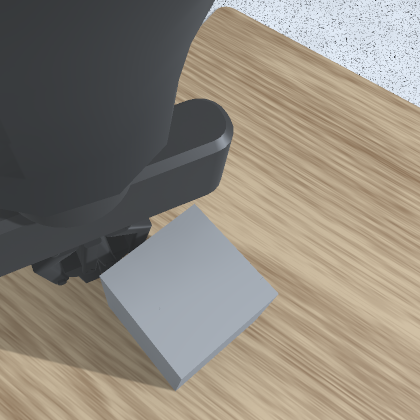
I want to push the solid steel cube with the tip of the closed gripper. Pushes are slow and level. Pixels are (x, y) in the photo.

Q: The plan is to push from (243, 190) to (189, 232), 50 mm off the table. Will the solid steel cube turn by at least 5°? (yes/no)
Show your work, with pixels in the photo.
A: In the photo, it goes mostly left.
The center of mass is at (184, 300). Projected to the push's height, it's at (187, 289).
The push's line passes above the center of mass.
Pushing left, above the center of mass, turns it counterclockwise.
Answer: yes
